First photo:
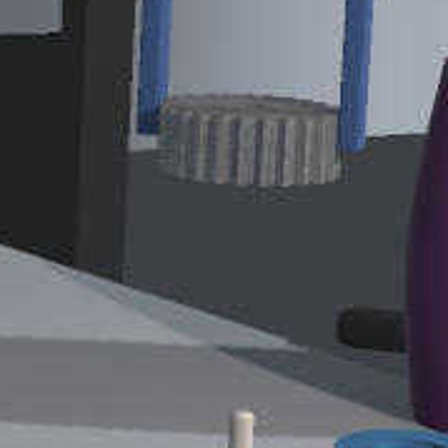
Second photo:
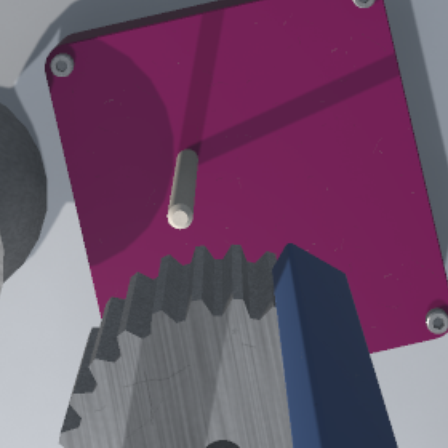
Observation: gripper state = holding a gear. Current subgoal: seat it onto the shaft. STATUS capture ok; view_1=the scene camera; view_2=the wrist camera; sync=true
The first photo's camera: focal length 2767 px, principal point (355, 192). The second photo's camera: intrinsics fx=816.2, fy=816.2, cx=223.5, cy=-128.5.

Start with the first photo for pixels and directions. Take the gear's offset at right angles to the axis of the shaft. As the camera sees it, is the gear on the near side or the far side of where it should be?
the far side

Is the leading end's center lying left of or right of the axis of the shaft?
Left

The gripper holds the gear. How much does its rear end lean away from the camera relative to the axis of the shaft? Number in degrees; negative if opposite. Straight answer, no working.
0
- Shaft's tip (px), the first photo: (242, 411)
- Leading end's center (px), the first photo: (248, 170)
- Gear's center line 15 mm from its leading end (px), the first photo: (251, 112)
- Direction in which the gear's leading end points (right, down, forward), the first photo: [-0.06, 0.98, 0.17]
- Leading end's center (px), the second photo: (223, 388)
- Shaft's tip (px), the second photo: (179, 218)
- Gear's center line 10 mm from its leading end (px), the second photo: (222, 431)
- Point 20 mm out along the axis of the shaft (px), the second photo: (174, 259)
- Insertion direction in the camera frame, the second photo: [0.00, 0.00, 1.00]
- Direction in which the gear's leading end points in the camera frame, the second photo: [0.00, 0.00, 1.00]
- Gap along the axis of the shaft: 60.2 mm
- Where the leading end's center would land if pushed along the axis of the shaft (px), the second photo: (223, 225)
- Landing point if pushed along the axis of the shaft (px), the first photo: (235, 401)
